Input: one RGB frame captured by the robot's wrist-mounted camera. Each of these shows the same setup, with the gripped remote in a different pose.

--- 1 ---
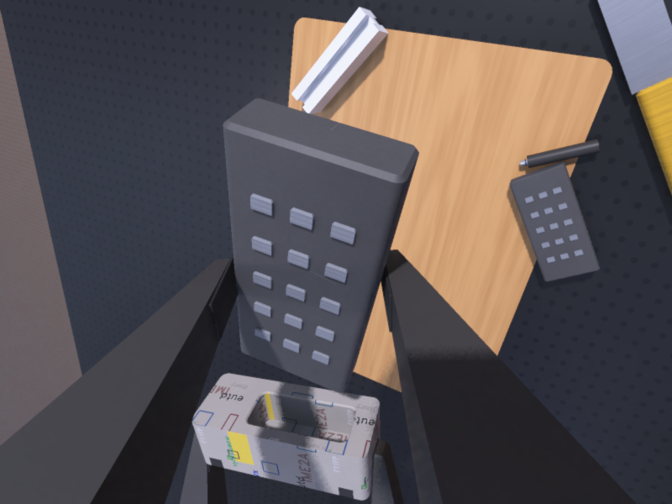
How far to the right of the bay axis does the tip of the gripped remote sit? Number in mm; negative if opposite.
2.2
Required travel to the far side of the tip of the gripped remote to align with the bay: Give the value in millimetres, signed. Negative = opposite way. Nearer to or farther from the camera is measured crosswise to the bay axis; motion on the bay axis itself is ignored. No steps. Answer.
-0.6
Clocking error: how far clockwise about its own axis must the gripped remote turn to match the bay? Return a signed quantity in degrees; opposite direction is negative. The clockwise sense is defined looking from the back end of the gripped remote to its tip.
-5
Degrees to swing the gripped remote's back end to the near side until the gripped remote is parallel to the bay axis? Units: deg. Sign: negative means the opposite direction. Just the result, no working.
-18
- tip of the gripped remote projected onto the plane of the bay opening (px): (306, 412)
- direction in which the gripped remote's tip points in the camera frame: [-0.13, 0.69, 0.71]

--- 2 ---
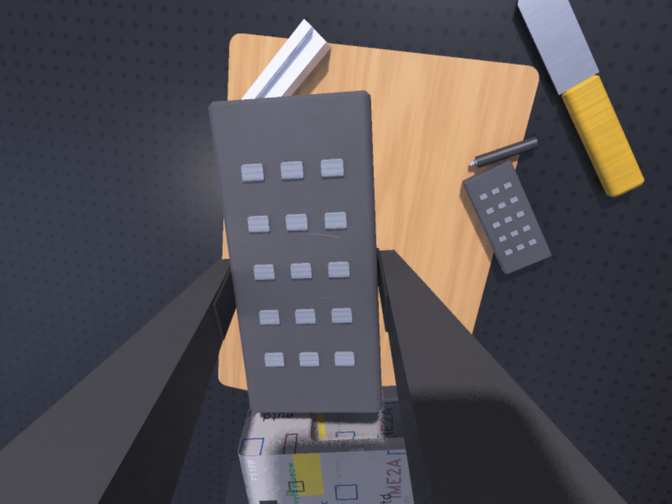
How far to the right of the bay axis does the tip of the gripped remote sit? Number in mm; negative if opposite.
-15.9
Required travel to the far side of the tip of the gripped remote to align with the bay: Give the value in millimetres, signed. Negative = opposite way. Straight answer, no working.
1.0
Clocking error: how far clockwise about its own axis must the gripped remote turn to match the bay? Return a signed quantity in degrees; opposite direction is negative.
-4
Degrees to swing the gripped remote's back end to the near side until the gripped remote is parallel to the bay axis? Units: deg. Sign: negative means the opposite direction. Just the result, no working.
7
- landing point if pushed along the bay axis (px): (320, 423)
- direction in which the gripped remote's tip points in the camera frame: [0.06, 0.96, 0.28]

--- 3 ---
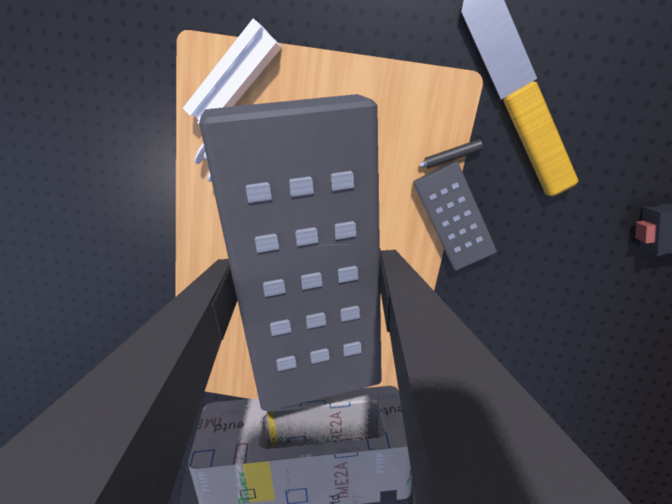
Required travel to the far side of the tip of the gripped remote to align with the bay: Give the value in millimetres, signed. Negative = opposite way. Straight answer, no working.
-3.7
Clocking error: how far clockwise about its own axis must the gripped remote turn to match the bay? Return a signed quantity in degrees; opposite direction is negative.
9
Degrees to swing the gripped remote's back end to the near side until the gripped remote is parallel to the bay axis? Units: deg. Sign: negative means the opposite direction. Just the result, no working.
-4
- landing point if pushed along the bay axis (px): (321, 413)
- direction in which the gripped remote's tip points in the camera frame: [0.06, 0.87, 0.48]

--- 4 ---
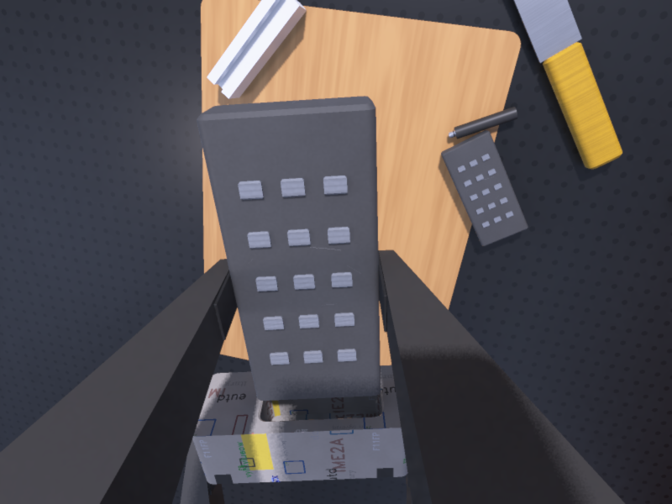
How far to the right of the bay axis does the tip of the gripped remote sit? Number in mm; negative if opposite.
0.0
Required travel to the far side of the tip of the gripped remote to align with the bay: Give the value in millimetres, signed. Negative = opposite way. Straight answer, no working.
0.0
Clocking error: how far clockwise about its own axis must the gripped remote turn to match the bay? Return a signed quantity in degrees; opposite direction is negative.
0
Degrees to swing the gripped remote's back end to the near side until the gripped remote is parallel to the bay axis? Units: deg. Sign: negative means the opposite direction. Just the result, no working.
0
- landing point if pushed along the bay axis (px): (321, 398)
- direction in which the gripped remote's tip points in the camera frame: [0.06, 0.87, 0.48]

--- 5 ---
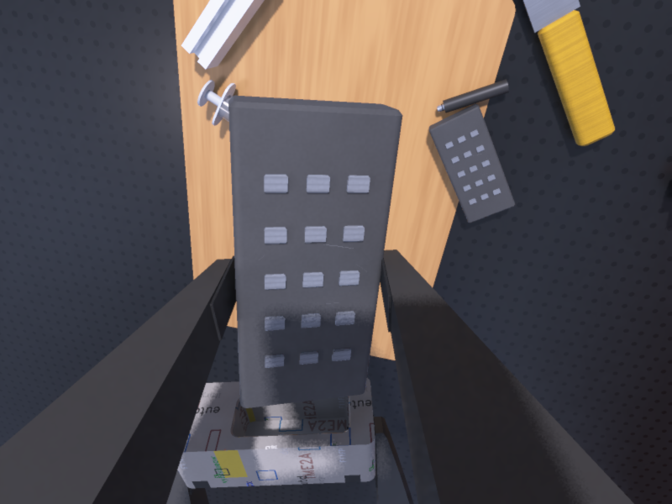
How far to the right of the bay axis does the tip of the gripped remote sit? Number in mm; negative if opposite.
4.7
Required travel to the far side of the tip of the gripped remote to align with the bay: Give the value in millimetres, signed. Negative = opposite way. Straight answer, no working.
2.8
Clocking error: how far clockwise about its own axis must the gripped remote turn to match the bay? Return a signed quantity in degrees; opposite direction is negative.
13
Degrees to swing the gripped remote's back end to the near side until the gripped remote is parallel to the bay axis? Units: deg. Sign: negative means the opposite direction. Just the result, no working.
8
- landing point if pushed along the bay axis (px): (307, 416)
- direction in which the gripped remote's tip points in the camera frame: [-0.08, 0.89, 0.44]

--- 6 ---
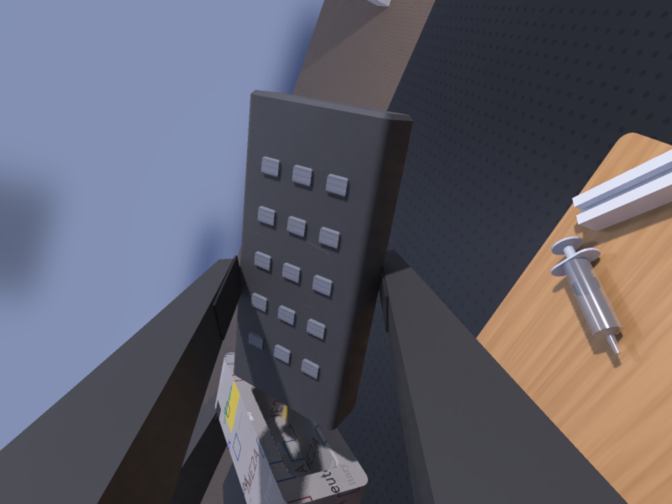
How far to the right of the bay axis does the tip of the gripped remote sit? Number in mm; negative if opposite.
-2.2
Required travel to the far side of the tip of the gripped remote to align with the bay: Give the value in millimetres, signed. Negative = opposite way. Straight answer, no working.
1.6
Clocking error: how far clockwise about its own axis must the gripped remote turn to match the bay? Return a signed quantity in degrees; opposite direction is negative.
31
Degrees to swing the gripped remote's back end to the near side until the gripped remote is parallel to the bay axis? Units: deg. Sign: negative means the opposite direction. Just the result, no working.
-3
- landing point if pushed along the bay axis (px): (283, 424)
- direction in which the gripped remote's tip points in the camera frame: [-0.15, 0.91, 0.38]

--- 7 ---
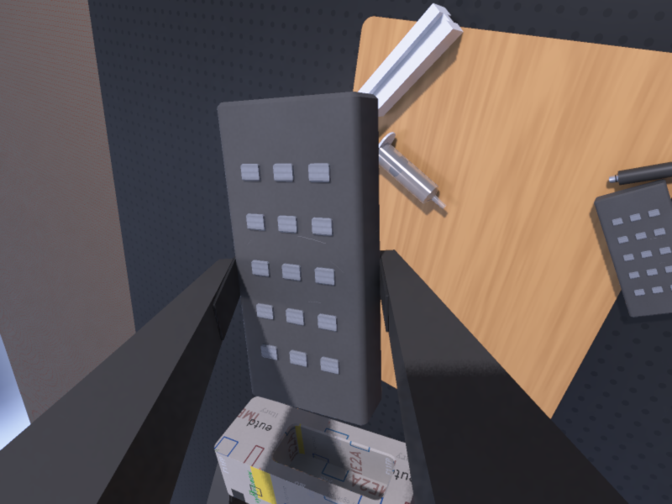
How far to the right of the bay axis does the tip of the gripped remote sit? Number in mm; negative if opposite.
-2.9
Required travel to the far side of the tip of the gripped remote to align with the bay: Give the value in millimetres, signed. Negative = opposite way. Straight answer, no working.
-1.5
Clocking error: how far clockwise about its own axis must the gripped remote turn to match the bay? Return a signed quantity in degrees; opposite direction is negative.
0
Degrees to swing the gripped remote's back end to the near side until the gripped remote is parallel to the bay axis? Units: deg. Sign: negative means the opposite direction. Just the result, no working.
10
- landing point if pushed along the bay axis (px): (323, 455)
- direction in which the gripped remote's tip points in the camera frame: [0.04, 0.95, 0.31]

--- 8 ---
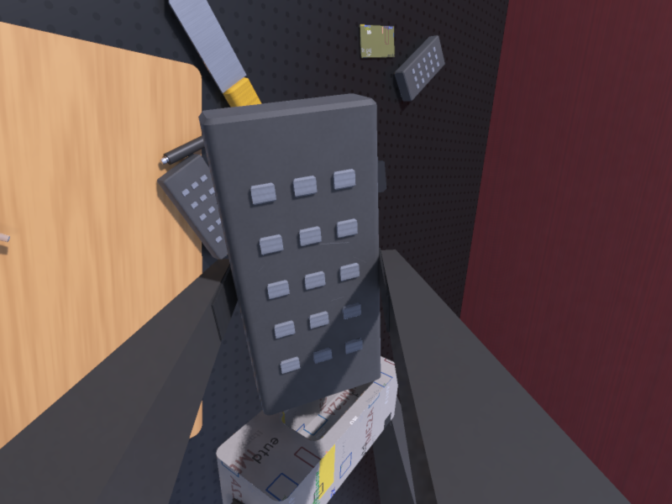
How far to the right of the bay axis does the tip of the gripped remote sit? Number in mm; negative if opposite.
-4.5
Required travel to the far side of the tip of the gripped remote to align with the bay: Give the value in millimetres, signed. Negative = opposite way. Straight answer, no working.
6.2
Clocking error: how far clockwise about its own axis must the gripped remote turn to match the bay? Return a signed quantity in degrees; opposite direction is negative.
-34
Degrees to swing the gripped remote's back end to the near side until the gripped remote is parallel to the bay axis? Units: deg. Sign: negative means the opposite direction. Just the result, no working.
-3
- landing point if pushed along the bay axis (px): (319, 407)
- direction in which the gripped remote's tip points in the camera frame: [0.06, 0.87, 0.48]
